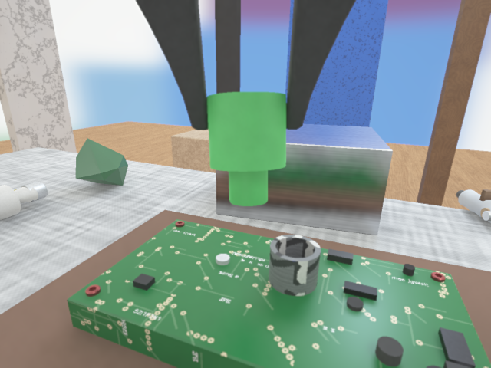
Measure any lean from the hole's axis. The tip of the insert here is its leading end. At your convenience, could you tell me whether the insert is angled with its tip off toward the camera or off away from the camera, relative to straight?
Toward

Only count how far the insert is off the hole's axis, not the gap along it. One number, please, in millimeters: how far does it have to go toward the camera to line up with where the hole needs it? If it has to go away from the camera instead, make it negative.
+4 mm

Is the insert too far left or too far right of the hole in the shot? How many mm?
Left, 17 mm

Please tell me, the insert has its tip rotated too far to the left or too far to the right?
Too far to the right.
